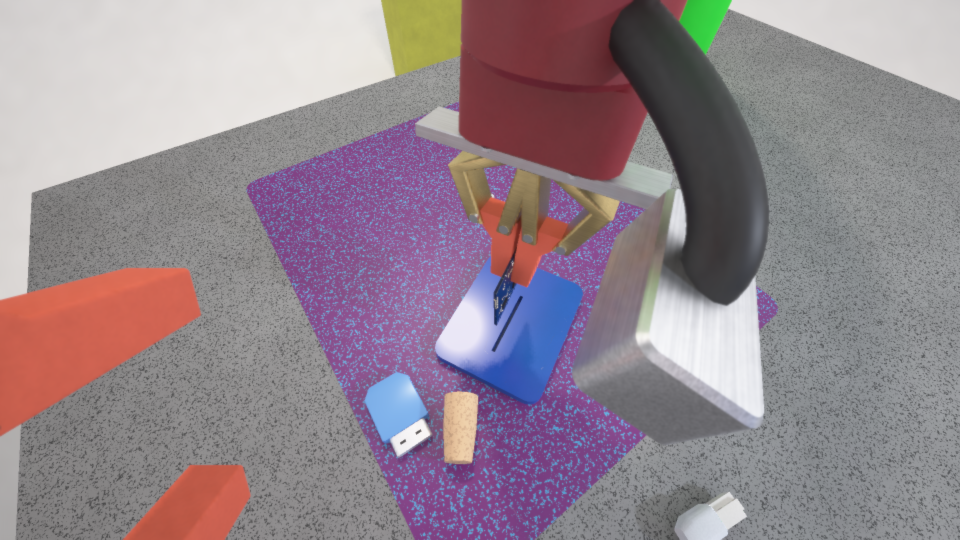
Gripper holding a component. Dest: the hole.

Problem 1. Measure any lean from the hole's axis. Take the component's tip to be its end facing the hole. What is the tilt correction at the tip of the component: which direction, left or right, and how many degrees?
Left, 2°
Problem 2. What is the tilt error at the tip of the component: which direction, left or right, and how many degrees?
Right, 2°
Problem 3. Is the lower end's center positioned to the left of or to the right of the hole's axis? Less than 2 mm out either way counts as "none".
none
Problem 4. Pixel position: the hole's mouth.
[508, 322]
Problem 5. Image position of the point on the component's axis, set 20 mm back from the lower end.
[512, 276]
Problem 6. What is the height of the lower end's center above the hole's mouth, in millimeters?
40 mm
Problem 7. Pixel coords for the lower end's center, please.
[511, 292]
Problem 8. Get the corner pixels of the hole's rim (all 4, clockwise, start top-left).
[520, 295], [523, 296], [494, 352], [491, 350]
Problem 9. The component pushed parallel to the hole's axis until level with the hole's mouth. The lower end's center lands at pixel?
[507, 322]
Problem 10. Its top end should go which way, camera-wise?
Away from the camera.
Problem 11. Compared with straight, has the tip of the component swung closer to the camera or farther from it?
farther
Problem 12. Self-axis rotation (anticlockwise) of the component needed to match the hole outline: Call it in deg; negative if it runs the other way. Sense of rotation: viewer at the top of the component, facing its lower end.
-1
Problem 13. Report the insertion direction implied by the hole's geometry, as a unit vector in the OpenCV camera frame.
[0.00, 0.57, 0.82]
